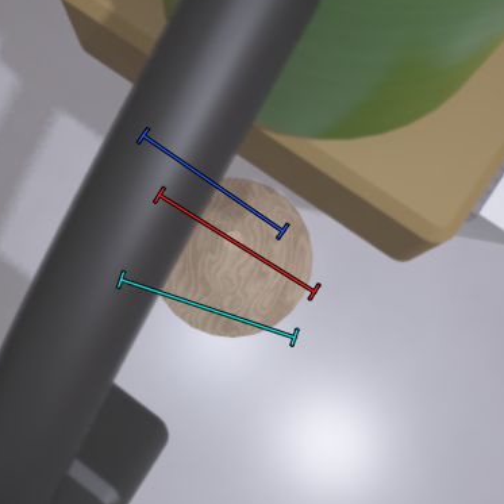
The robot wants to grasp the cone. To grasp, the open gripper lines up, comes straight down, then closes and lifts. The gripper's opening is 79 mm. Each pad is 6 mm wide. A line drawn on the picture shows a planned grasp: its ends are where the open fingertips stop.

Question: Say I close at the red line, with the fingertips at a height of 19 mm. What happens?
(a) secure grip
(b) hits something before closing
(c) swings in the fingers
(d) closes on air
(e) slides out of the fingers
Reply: e
